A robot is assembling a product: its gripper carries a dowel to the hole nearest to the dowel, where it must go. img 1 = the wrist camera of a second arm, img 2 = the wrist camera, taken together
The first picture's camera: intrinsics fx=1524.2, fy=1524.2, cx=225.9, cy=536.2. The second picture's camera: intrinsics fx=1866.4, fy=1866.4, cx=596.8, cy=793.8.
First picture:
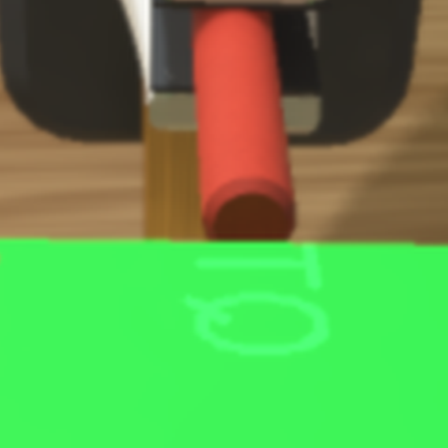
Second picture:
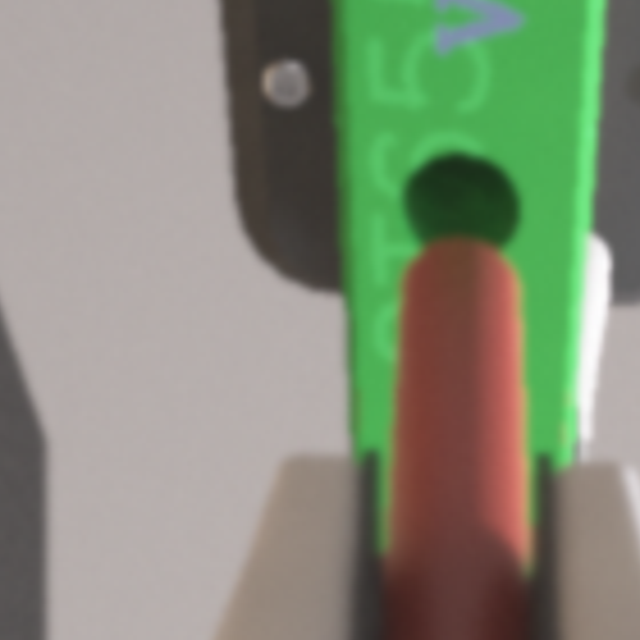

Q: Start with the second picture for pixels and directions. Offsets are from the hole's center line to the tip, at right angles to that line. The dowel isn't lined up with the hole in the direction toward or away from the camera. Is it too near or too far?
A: Too near
